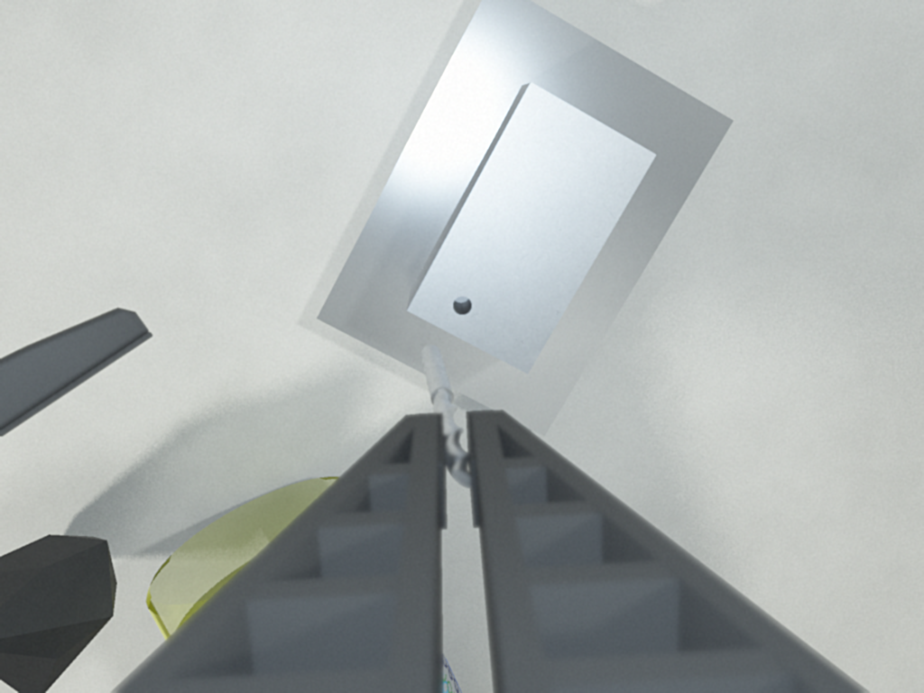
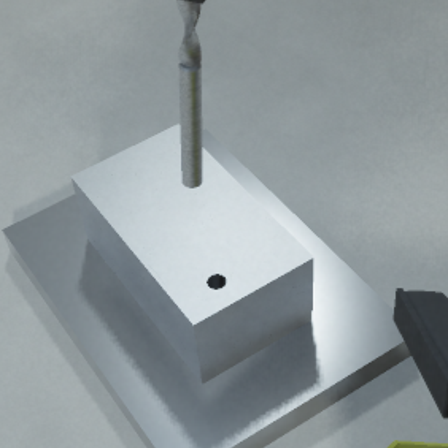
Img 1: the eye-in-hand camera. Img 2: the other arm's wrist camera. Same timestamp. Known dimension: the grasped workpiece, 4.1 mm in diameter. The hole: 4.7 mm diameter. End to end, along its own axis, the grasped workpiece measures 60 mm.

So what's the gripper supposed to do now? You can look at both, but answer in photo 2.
Tilt the grasped workpiece's tail end 4.5 deg left and 2.9 deg closer to the camera, pivoting on its leading end. Move the grasped workpiece 3 mm right and 7 mm farther from the camera. Then guide it straight in.
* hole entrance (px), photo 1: (462, 305)
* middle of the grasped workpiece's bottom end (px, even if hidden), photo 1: (430, 353)
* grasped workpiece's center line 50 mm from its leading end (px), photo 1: (455, 449)
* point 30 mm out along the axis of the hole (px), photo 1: (465, 334)
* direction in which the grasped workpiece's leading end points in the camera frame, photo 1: [-0.11, -0.29, 0.95]
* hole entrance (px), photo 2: (216, 281)
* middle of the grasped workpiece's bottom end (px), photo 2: (192, 182)
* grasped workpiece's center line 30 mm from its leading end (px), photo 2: (189, 49)
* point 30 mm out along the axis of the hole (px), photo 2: (207, 191)
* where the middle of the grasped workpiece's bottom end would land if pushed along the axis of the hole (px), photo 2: (207, 306)
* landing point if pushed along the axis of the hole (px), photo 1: (432, 311)
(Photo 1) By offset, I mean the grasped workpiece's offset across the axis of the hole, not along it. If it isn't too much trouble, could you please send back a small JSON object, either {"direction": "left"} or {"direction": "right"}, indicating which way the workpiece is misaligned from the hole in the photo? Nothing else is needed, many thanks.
{"direction": "left"}
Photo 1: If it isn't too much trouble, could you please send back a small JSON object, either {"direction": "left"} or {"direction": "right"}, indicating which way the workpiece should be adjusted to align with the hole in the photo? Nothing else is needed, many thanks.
{"direction": "right"}
